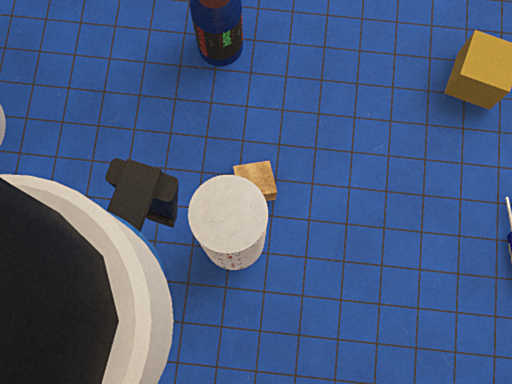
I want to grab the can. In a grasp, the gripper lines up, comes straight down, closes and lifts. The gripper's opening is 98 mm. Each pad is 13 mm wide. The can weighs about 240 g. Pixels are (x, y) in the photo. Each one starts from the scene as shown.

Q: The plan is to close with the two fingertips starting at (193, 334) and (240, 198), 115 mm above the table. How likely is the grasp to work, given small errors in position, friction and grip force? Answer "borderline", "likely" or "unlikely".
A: unlikely

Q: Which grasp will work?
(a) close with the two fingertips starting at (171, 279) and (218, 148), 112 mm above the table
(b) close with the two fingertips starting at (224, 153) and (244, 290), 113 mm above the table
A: (b)

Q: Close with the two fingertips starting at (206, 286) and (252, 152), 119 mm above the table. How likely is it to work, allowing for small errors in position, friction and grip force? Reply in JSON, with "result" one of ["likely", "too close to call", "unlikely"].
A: {"result": "likely"}

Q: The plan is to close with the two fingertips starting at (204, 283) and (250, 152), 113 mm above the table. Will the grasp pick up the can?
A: Yes

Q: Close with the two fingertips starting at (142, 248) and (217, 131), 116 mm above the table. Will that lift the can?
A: No.

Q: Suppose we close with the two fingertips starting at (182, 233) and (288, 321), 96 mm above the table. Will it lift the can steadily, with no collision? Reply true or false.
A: false

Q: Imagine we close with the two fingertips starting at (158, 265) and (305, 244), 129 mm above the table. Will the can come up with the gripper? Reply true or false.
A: false

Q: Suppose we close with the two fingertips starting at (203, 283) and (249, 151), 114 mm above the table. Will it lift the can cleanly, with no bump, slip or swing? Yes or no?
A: Yes

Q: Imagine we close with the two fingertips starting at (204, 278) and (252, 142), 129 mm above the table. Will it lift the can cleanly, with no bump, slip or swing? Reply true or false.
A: true

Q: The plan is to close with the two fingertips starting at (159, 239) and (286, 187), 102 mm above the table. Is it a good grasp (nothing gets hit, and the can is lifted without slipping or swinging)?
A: Yes.
